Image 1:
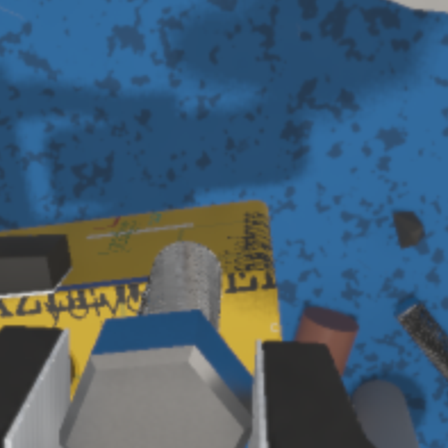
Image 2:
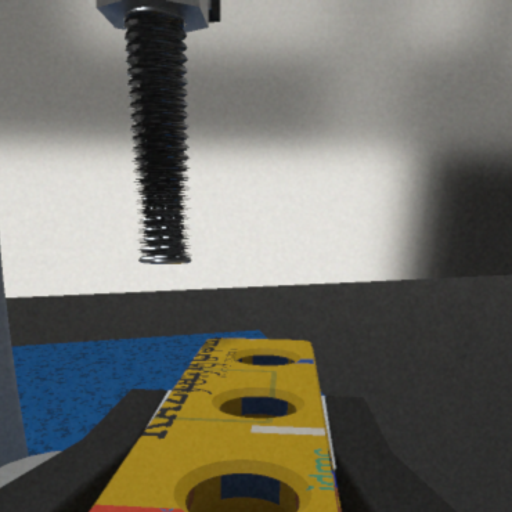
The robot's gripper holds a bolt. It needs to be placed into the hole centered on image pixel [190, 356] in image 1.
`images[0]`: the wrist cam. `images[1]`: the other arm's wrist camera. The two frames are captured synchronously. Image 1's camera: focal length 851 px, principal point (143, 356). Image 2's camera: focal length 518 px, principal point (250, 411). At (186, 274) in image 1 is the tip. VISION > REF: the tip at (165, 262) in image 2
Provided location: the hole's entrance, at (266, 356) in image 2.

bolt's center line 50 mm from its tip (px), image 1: (168, 365)
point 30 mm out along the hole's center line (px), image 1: (183, 407)
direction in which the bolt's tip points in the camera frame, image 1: [0.11, -0.39, 0.92]
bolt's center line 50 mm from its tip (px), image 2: (156, 60)
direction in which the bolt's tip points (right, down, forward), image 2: [-0.01, 0.94, 0.35]
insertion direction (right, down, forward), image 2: [-0.01, 0.94, 0.35]
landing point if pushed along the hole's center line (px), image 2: (169, 349)
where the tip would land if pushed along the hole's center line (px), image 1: (193, 243)
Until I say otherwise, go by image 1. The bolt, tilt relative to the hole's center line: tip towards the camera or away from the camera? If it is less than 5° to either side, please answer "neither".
neither
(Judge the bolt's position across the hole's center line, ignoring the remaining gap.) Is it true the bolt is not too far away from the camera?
Yes
